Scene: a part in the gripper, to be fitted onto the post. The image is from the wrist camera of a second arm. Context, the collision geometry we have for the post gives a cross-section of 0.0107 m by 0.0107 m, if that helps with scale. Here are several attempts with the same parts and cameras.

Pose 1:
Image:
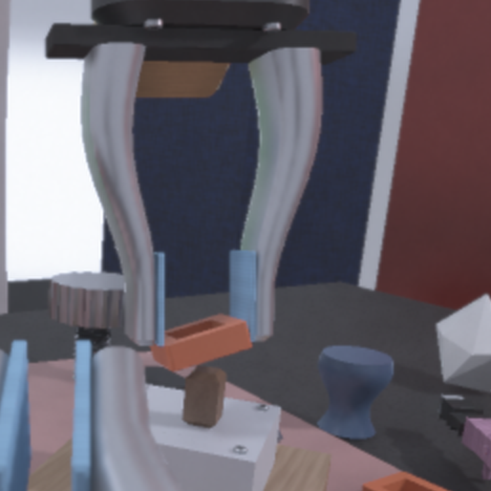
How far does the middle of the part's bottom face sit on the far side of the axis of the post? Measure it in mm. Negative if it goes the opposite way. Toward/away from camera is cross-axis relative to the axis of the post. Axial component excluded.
-3
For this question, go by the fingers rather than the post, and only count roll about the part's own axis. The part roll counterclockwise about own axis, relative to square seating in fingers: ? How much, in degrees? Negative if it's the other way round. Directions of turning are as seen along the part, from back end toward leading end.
-1
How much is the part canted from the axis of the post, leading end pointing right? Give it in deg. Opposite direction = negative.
19
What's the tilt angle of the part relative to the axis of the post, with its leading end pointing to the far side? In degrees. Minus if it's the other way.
-3
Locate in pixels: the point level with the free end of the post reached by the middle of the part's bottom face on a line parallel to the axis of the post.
x=199, y=371

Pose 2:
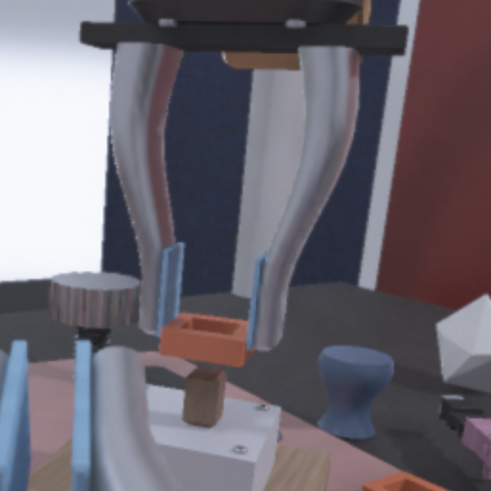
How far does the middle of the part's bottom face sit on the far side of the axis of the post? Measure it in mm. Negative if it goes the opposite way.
0
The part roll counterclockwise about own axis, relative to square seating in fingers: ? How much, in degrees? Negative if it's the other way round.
0
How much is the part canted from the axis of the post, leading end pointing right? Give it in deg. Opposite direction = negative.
0
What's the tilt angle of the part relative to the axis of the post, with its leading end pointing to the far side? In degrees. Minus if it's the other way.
0
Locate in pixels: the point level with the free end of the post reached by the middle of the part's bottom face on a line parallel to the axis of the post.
x=207, y=369

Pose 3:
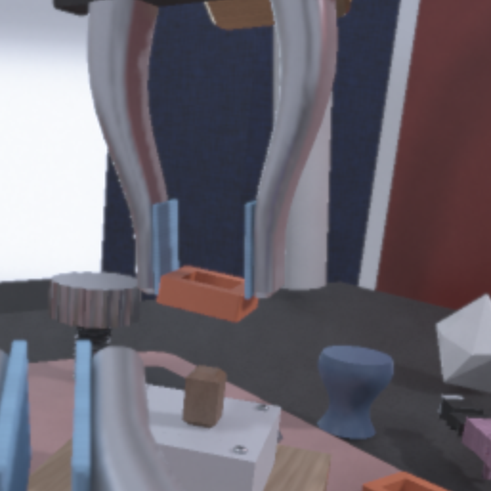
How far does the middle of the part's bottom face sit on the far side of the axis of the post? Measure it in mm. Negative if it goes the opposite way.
1
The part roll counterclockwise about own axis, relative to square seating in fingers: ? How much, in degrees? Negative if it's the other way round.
0
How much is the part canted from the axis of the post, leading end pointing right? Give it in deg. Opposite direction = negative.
-6
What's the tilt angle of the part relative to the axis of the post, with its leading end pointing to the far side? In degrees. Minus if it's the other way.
1
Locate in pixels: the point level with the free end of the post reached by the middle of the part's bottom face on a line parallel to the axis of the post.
x=201, y=368

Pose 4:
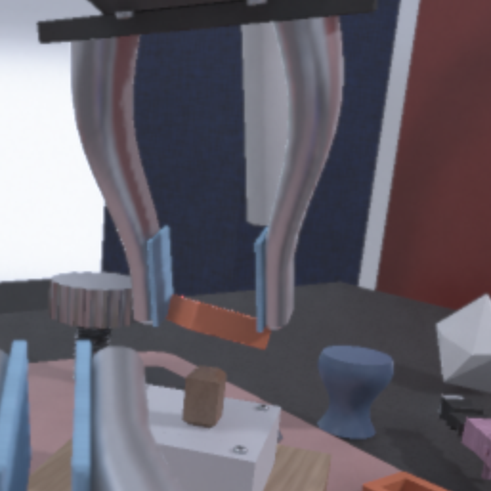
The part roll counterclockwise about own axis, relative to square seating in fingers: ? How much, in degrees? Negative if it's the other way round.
34
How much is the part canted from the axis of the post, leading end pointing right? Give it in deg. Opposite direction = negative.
-11
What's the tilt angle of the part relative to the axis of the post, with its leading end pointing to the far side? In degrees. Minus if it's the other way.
-11
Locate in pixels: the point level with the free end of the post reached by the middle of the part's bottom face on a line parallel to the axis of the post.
x=209, y=369

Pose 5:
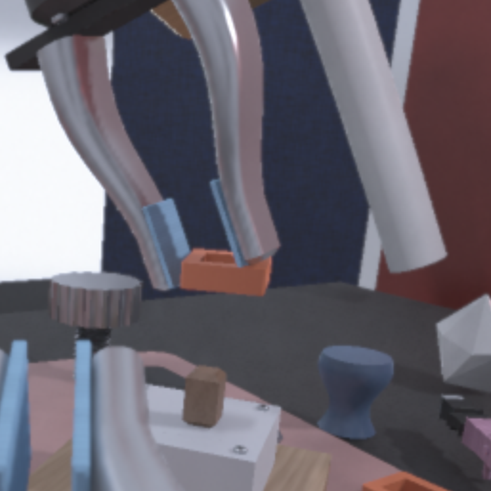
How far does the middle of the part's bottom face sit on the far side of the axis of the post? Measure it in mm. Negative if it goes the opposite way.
10
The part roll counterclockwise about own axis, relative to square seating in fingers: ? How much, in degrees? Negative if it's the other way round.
18
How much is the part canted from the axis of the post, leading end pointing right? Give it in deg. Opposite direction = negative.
1
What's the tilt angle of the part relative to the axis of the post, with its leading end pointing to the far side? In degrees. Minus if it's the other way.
1
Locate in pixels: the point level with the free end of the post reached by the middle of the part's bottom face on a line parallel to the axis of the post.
x=218, y=361

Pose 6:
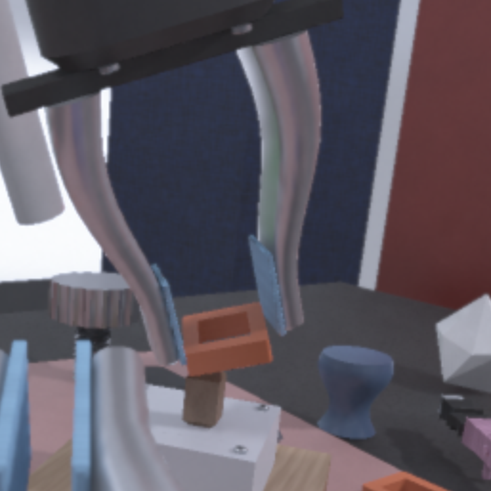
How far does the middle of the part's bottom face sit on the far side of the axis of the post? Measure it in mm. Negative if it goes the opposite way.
3
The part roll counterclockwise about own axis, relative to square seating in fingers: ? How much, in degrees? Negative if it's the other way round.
-13
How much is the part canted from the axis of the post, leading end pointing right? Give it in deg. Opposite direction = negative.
15
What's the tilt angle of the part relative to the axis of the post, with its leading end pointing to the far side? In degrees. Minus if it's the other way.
15
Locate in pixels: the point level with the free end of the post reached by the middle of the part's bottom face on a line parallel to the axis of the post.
x=225, y=368

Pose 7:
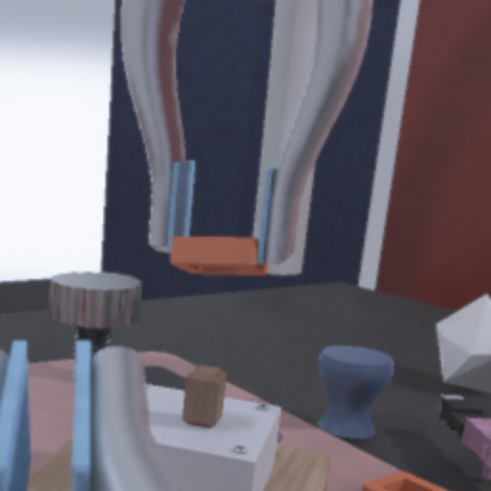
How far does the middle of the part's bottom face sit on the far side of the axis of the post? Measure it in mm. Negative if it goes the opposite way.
6
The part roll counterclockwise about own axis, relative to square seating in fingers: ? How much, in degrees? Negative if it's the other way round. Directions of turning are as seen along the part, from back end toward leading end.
-1
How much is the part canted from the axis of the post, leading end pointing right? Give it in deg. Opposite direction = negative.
2
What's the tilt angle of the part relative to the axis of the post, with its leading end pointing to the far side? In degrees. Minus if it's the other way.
-16
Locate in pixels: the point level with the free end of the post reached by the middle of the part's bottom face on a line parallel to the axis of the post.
x=211, y=364

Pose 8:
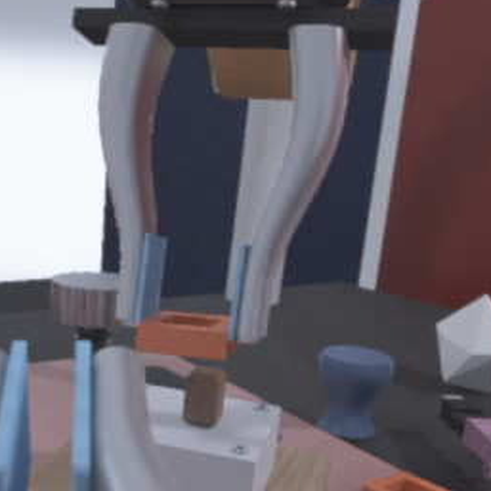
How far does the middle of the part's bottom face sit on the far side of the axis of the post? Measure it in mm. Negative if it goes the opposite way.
-13
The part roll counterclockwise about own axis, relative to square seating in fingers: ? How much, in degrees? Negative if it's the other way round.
0
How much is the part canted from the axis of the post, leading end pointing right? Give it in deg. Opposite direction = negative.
2
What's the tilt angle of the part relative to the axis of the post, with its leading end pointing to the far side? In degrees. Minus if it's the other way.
-4
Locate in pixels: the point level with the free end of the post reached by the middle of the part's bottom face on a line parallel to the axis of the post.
x=186, y=380
